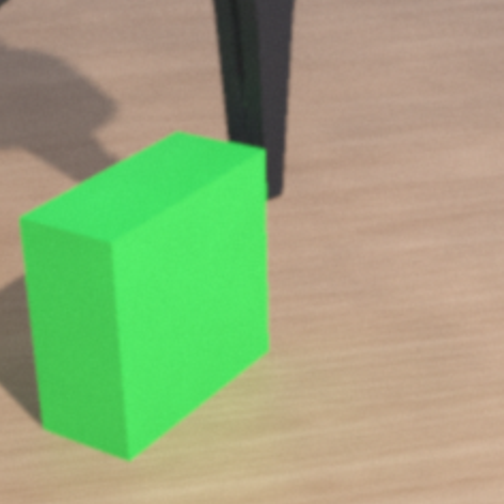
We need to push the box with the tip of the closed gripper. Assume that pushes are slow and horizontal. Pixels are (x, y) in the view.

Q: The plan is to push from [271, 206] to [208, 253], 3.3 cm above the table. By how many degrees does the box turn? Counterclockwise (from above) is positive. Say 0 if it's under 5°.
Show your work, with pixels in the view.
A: In the view, it goes mostly left.
The center of mass is at [154, 289].
The push's line passes through the center of mass.
Pushing left, through the center of mass, slides it with almost no turn.
Answer: 0
